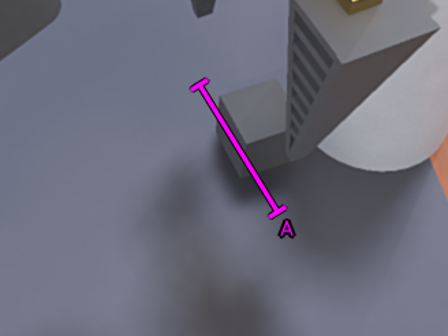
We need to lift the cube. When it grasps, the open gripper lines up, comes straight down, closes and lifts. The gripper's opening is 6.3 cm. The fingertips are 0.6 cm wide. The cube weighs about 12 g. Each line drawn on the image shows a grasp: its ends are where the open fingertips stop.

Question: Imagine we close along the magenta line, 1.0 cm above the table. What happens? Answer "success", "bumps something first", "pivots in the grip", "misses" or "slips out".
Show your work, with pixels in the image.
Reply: Open fingertips: [199, 84] and [277, 211]
Way in: clear.
The fingers overlap it by 1.4 cm from their tips.
Width at the pads: 2.3 cm
Once gripped, the pads press on it head-on.
Weight: about 12 g
Center of mass: [258, 128], 1.1 cm horizontally from the middle of where it's gripped
The pads can hold that.
Answer: success
